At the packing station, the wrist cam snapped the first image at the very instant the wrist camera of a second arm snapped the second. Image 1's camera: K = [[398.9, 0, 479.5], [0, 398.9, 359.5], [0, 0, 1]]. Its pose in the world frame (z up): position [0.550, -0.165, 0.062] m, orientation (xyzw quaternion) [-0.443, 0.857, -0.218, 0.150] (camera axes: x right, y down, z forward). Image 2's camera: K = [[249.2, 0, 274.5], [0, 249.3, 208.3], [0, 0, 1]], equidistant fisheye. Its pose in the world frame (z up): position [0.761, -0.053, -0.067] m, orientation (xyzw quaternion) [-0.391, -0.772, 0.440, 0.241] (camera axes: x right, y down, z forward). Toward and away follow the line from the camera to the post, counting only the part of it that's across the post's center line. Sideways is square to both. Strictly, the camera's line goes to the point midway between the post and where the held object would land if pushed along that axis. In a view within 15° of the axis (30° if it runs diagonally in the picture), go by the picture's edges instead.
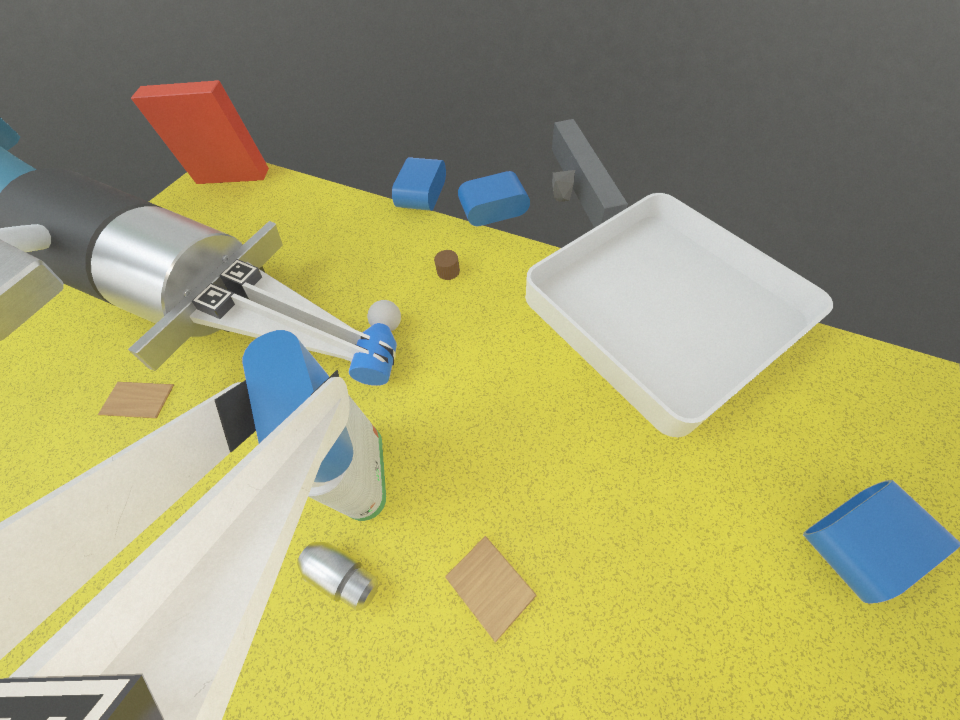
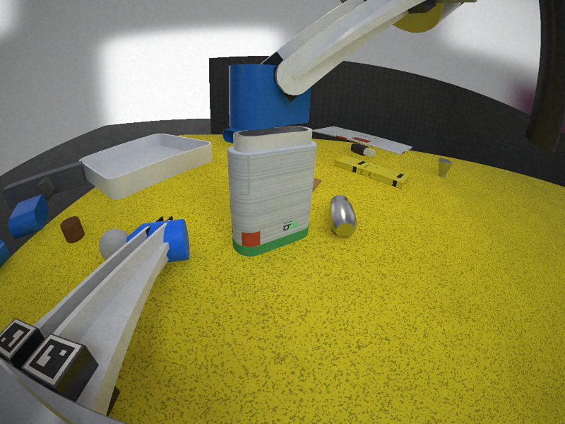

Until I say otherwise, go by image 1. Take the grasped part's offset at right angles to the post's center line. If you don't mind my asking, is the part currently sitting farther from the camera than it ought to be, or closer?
closer

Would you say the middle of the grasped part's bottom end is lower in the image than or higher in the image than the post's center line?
Higher

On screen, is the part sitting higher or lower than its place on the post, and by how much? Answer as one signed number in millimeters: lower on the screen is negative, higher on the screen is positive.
+2.7 mm

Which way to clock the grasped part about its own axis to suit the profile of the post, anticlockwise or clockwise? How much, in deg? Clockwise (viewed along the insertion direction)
15 degrees clockwise

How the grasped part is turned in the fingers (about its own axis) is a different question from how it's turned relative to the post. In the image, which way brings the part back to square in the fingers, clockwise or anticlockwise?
clockwise
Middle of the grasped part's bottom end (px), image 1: [317, 422]
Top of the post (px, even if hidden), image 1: [311, 426]
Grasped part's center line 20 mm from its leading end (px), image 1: [295, 402]
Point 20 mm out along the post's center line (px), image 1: [289, 407]
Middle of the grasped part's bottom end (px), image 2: [272, 123]
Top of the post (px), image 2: [275, 130]
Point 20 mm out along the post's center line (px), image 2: [276, 95]
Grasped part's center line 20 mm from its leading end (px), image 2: [273, 88]
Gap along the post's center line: 3.6 mm
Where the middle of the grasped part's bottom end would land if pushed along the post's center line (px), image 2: [272, 129]
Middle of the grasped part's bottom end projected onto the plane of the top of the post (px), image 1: [320, 425]

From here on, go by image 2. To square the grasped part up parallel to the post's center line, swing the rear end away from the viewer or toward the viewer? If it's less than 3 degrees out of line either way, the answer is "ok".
ok
